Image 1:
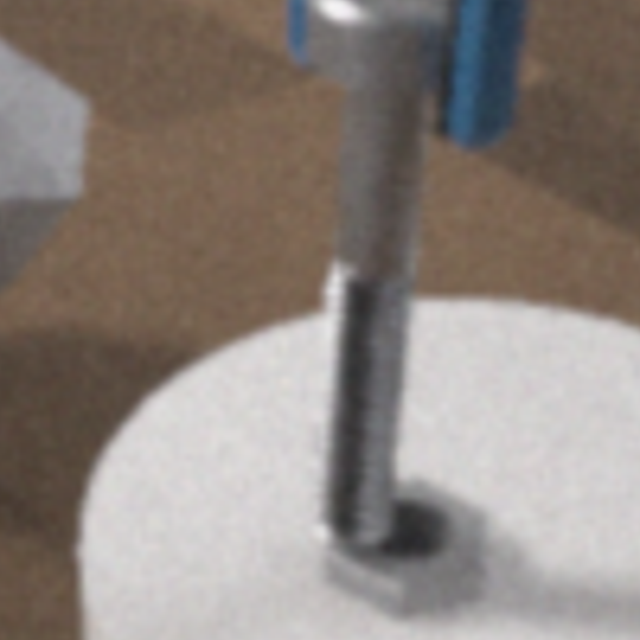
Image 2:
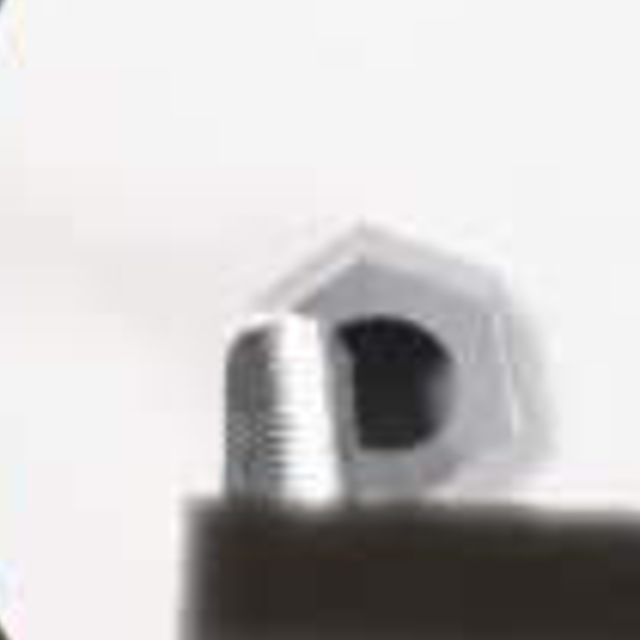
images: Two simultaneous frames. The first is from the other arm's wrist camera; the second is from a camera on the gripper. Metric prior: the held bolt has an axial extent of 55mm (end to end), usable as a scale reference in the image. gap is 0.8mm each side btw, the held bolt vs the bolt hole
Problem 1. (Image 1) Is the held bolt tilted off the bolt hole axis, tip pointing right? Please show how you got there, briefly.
Tip at (350, 524)
50 mm back along its center line: (393, 47)
If it were straight, that would be at (366, 71)
The difference has a component of 24.9 px right
At about 11.72 px/mm, that's 24.9 / 11.72 = 2.1 mm
Its tail end leans asin(2.1 / 50) = 2° that way, so its tip points left
=> No
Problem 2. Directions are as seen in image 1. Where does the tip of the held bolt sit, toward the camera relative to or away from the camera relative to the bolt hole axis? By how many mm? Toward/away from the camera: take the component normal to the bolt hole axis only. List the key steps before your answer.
Image 1: tip at (350, 524), bolt hole at (408, 529)
Image 2: tip at (286, 365), bolt hole at (382, 384)
Let g be the gap along the axis, d the offset away from image 1's camera, and s the offset to the right in image 1
s ≈ -5.8 mm
In image 1 it looks 0.2 mm out along the axis: 0.77 g + 0.64 d + 0.01 s = 0.2
In image 2 it looks -0.4 mm out along the axis: 0.51 g - 0.66 d + 0.55 s = -0.4
Solving: g = 2.3 mm, d = -2.4 mm
=> Toward, 2.4 mm
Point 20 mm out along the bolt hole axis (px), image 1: (418, 367)
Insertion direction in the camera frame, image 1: [0.00, 0.73, 0.68]
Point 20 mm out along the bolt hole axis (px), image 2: (363, 578)
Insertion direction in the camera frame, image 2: [0.12, -0.28, 0.95]
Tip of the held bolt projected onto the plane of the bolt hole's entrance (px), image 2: (290, 346)
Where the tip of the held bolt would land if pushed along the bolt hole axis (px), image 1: (350, 542)
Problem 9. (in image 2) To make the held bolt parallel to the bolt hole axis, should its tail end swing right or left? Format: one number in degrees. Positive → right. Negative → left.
-6
